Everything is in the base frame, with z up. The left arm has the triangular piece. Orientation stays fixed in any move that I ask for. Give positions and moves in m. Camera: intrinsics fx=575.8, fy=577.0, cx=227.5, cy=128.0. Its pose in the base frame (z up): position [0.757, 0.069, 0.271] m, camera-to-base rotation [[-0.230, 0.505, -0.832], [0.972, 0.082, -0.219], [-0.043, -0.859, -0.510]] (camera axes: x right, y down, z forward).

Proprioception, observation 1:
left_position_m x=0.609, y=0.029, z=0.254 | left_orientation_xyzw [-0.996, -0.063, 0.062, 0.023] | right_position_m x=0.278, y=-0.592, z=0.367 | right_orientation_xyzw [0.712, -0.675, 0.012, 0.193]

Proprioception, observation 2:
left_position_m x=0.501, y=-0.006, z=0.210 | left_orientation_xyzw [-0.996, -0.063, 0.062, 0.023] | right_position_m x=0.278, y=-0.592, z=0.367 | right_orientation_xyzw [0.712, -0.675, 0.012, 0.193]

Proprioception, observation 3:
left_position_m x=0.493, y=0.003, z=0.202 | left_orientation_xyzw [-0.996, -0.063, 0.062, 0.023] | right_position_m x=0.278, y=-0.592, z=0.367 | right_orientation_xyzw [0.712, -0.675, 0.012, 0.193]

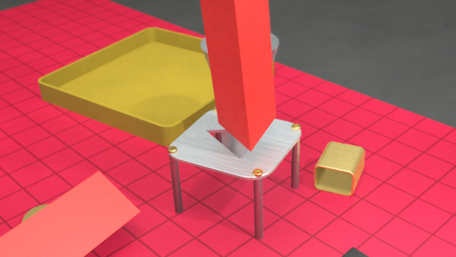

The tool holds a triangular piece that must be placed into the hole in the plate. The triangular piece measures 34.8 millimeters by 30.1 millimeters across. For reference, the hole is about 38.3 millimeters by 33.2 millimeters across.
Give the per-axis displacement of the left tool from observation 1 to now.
x=-0.116, y=-0.026, z=-0.052
